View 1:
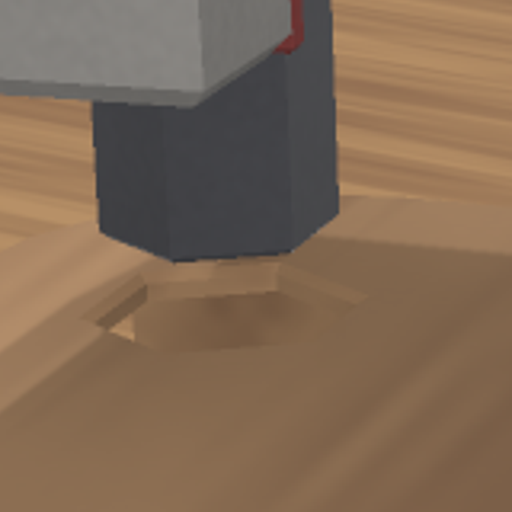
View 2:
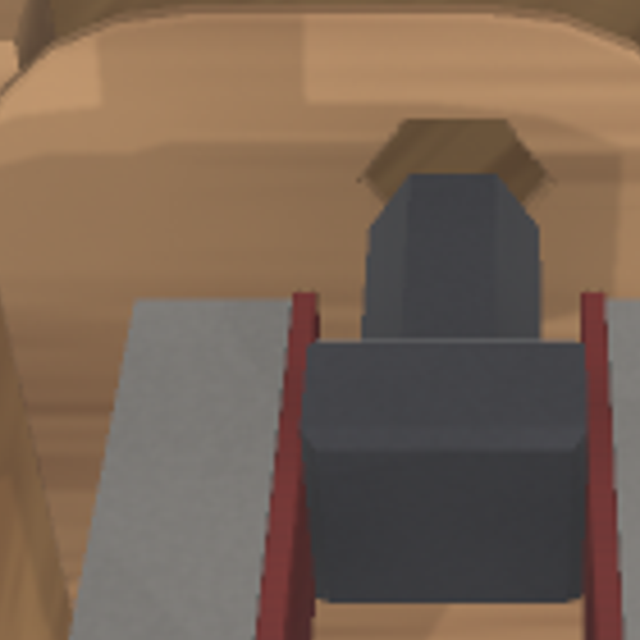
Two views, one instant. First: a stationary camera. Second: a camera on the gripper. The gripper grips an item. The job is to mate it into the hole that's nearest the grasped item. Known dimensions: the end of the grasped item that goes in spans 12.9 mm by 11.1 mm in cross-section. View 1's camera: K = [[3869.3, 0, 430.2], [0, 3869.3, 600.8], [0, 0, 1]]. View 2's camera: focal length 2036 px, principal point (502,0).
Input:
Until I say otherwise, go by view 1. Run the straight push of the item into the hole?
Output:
Yes. It's lined up and straight, so push it straight in.
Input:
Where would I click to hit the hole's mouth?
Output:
(224,306)
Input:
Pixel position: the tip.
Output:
(220,228)
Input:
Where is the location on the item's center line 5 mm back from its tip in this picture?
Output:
(215,137)
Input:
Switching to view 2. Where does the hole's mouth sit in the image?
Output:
(455,184)
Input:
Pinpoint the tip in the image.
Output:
(454,224)
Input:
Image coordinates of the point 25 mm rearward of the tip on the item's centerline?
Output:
(447,496)
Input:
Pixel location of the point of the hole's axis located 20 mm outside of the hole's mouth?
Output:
(450,386)
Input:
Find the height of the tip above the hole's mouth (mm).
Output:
4.4 mm
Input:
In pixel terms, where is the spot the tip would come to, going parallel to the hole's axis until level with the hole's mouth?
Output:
(455,184)
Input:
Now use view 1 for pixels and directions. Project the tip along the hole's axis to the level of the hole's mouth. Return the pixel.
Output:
(223,306)
